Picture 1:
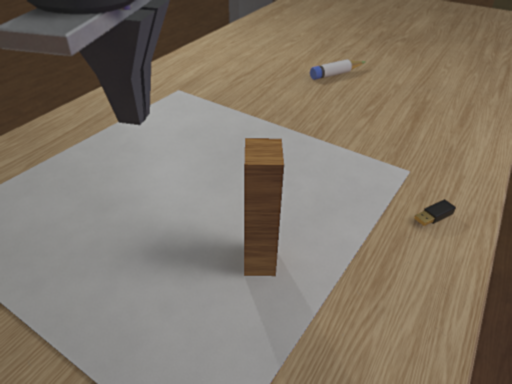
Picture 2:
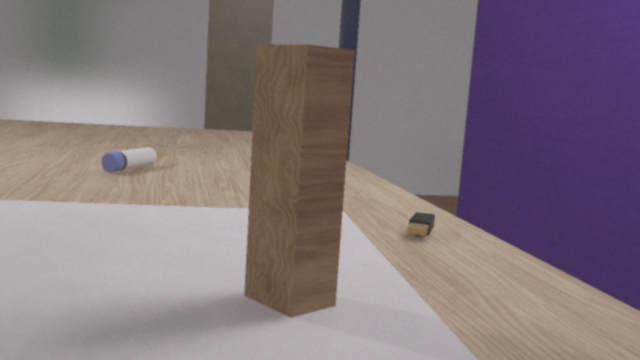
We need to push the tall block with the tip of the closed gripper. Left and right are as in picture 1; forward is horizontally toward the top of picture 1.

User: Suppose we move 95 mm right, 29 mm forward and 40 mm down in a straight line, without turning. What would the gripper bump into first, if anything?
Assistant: Nothing
